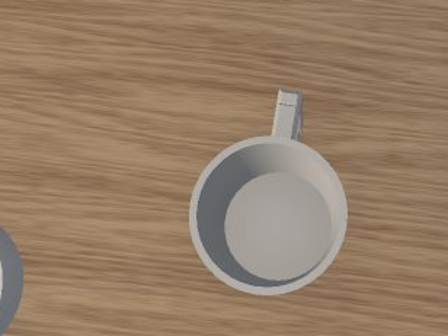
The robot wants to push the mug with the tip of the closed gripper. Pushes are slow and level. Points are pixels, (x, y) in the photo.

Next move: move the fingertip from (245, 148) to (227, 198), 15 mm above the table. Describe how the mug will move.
It slides, and turns counterclockwise by about 15° (seen from above).
